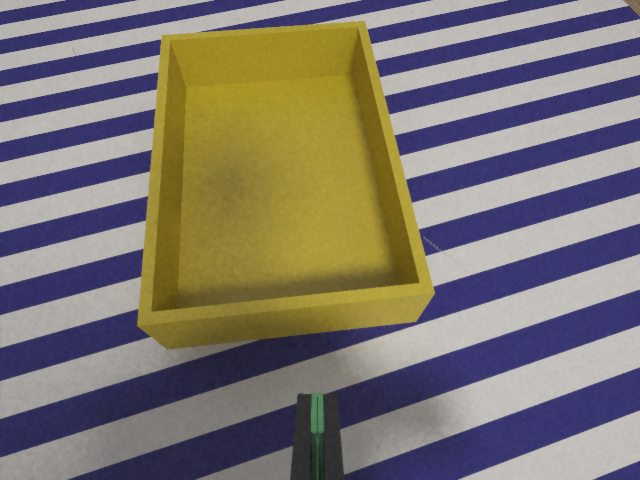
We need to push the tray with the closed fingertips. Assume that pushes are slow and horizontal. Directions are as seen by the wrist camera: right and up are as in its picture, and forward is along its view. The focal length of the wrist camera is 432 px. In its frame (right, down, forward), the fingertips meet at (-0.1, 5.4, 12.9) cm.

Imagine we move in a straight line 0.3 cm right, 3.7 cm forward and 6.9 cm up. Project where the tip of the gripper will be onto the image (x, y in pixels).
(325, 199)

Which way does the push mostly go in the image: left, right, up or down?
up

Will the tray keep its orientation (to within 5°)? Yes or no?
No

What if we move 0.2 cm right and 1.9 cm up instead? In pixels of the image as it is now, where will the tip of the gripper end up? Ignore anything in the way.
(323, 356)
